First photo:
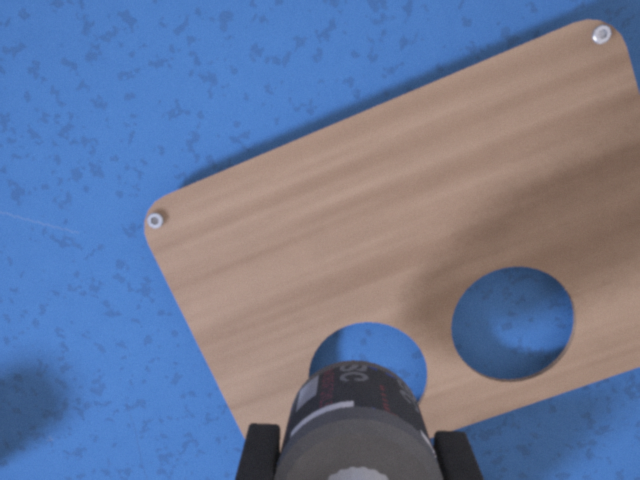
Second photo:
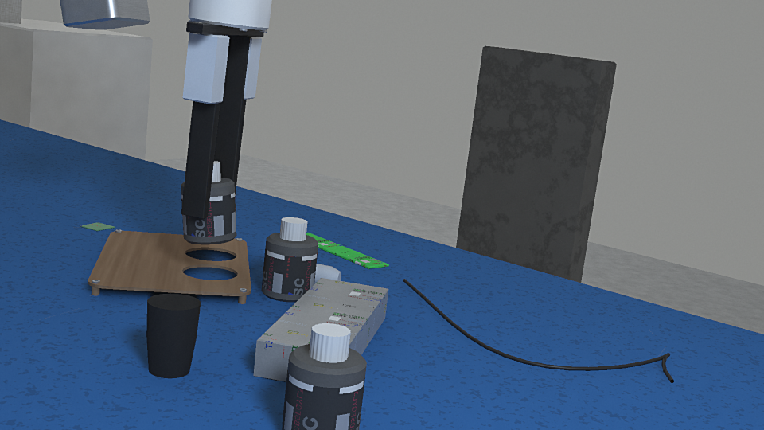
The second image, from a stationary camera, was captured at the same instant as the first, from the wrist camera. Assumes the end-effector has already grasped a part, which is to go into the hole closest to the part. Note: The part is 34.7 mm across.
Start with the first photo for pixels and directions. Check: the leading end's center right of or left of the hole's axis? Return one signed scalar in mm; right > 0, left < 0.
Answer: -5

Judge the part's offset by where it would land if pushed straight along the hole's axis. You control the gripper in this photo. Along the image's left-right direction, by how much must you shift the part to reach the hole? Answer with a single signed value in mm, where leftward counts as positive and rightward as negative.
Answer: -5 mm
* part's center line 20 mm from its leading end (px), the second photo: (209, 210)
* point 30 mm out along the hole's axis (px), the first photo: (374, 433)
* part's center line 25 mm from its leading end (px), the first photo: (356, 469)
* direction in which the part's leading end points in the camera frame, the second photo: [0.01, 0.98, 0.19]
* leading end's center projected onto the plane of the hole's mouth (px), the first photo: (352, 378)
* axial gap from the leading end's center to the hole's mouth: 24 mm
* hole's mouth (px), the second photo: (210, 272)
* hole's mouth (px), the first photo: (368, 378)

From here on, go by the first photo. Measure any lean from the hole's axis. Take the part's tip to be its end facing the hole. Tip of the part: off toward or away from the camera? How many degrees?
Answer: Away, 7.3°
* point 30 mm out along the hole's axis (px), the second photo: (213, 229)
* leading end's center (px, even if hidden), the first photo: (354, 420)
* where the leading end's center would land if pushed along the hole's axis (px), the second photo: (207, 273)
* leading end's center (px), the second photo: (210, 239)

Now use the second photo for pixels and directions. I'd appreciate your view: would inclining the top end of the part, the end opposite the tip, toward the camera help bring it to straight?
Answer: Yes

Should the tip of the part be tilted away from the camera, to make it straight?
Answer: Yes

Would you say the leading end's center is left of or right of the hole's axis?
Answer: left

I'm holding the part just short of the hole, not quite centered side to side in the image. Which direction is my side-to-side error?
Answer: Leftward.
